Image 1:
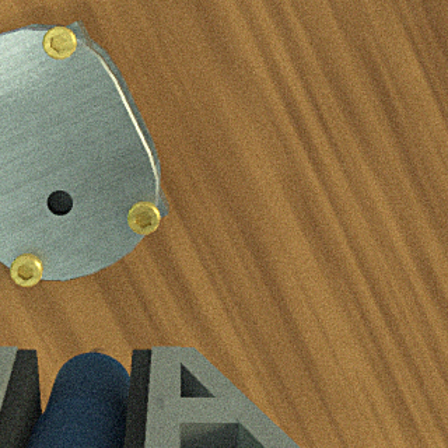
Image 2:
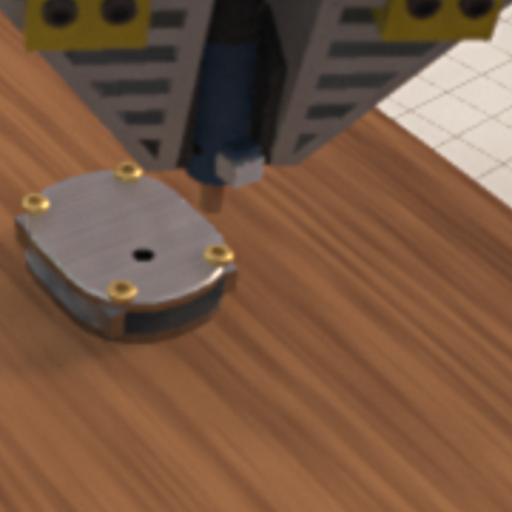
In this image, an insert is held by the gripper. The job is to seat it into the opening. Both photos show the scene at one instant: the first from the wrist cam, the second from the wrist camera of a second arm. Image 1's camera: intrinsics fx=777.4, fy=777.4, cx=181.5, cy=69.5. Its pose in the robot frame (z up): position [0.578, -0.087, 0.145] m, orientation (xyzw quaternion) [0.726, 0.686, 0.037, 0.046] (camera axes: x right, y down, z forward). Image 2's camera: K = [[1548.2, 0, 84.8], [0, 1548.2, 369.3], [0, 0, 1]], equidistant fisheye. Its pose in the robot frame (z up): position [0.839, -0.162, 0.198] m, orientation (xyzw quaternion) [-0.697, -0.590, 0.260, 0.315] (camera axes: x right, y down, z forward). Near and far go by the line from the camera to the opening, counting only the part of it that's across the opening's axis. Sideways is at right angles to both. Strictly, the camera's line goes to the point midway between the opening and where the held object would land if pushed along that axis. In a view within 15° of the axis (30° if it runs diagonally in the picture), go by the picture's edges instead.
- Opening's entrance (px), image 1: [59, 202]
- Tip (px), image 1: [99, 361]
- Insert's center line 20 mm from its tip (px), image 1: [80, 444]
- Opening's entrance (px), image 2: [143, 255]
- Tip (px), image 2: [211, 207]
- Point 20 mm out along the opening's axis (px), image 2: [146, 167]
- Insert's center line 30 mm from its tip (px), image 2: [223, 55]
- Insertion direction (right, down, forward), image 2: [-0.01, 0.75, 0.67]
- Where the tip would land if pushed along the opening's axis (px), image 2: [204, 306]
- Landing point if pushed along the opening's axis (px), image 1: [114, 296]
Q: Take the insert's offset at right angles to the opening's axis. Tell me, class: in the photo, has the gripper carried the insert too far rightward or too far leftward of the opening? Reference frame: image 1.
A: It has carried it too far rightward.
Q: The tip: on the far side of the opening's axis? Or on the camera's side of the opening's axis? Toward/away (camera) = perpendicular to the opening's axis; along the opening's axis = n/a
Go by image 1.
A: Far side
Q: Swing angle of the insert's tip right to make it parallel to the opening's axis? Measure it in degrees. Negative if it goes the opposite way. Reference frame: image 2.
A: 0
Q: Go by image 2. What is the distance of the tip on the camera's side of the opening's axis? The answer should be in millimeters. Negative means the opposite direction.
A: 14.1
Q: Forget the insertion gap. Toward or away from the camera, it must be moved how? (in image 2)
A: Away from the camera
